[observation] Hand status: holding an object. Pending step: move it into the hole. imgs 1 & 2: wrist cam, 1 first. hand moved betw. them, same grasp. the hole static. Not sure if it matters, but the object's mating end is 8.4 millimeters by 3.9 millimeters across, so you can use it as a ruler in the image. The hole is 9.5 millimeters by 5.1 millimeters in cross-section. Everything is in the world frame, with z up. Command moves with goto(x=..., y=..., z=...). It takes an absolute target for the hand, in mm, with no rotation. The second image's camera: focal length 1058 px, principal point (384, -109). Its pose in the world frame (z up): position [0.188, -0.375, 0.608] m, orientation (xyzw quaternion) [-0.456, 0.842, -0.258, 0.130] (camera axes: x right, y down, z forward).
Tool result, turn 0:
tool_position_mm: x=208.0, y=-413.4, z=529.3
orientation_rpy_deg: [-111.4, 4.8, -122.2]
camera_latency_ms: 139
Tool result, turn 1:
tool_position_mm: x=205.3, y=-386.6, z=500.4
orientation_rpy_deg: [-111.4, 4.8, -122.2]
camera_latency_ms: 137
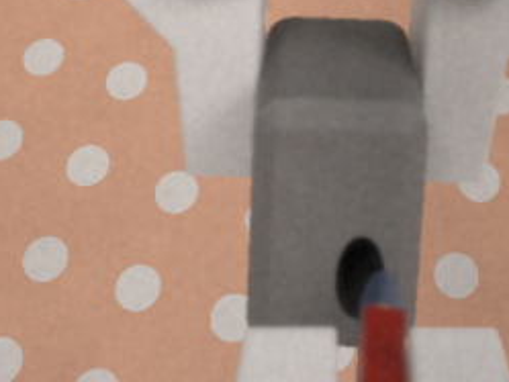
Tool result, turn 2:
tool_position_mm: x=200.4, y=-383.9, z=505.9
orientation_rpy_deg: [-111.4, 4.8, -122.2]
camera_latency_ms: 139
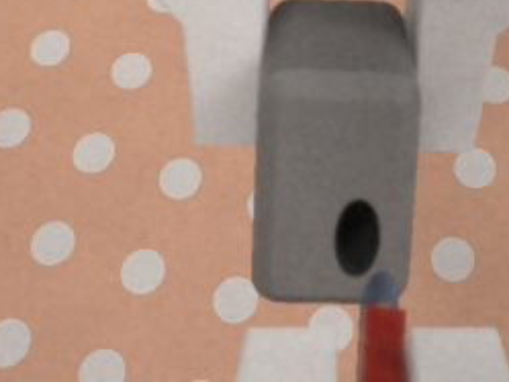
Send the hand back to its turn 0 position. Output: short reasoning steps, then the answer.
Now at x=200.4, y=-383.9, z=505.9
Move by x=7.6, y=-29.5, z=23.4
x: 200.4 + 7.6 = 208.0
y: -383.9 - 29.5 = -413.4
z: 505.9 + 23.4 = 529.3
So: goto(x=208.0, y=-413.4, z=529.3)
